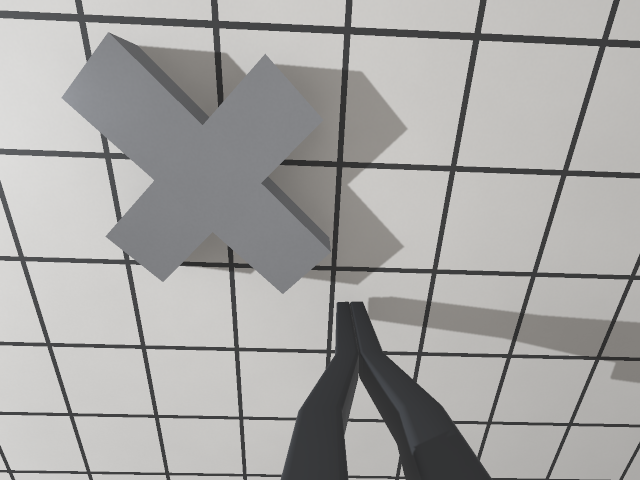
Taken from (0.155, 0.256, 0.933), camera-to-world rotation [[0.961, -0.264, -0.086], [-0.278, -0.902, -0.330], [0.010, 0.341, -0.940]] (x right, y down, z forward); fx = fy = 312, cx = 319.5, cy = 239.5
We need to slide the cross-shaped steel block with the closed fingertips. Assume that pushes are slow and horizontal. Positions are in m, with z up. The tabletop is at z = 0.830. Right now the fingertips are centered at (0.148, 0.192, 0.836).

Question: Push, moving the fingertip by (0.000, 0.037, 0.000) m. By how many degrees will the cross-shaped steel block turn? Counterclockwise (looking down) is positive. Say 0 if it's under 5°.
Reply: 14
